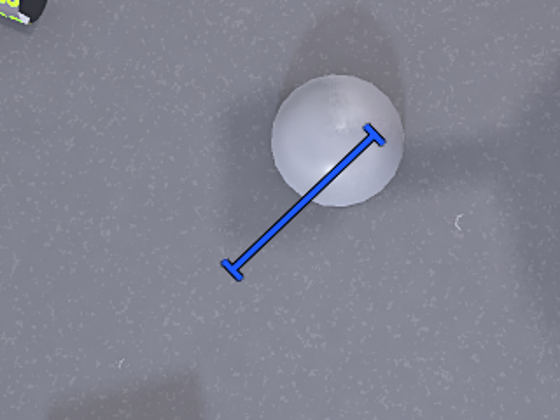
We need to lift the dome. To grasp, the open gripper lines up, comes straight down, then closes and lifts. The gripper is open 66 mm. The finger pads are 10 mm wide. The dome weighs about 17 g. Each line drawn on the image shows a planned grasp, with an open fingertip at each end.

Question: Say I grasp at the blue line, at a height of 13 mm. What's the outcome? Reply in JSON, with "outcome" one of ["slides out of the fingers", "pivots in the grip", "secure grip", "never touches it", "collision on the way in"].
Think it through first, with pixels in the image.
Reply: Open fingertips: (232, 270) and (374, 134)
Way in: a finger hits the dome at (363, 120).
Answer: {"outcome": "collision on the way in"}
